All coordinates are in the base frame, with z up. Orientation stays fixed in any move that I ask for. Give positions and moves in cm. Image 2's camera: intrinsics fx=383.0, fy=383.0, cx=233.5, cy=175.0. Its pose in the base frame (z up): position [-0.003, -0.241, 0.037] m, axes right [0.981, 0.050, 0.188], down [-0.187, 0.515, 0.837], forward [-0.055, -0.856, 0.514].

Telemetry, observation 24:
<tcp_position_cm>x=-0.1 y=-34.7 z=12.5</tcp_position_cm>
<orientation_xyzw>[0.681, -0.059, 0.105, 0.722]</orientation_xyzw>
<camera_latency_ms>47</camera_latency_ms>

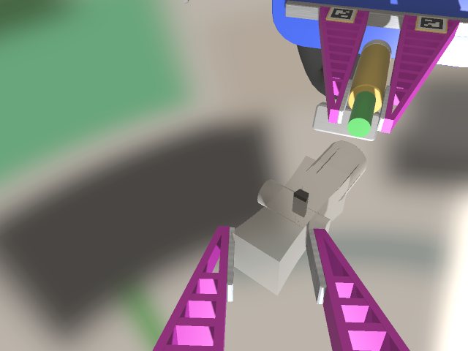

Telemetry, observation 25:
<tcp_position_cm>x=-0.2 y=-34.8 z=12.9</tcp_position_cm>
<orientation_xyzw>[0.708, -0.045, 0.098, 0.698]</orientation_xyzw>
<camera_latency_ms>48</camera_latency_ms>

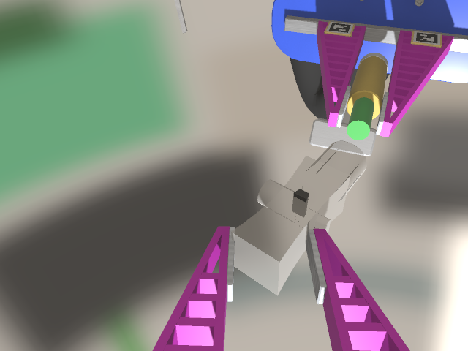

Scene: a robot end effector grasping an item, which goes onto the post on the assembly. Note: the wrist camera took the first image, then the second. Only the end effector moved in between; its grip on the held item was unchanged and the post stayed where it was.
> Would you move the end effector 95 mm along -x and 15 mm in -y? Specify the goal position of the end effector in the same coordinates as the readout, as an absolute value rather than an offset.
x=-9.7 y=-36.3 z=12.9
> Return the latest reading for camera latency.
48 ms
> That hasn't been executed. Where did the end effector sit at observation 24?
x=-0.1 y=-34.7 z=12.5
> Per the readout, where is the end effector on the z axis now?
12.9
